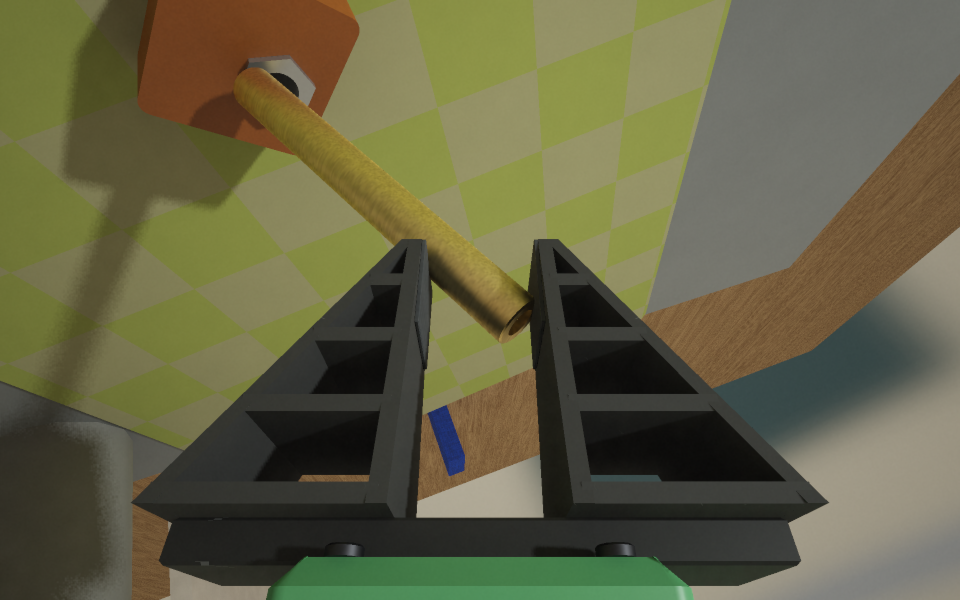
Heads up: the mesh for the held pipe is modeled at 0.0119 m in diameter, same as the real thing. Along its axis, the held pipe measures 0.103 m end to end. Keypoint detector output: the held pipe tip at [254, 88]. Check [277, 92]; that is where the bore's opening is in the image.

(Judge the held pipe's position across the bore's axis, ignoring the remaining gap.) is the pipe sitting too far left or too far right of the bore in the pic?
too far left
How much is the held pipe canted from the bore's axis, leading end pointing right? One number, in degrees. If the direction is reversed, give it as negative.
-24
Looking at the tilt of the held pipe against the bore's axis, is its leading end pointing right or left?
left
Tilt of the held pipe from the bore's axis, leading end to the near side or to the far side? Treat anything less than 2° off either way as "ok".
ok
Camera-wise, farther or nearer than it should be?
Nearer
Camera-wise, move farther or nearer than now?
Farther
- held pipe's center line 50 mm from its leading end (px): [363, 184]
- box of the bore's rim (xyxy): [255, 72, 298, 110]
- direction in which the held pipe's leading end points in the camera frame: [-0.70, -0.62, 0.35]
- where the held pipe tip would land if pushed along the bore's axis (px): [251, 77]
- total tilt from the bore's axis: 24°
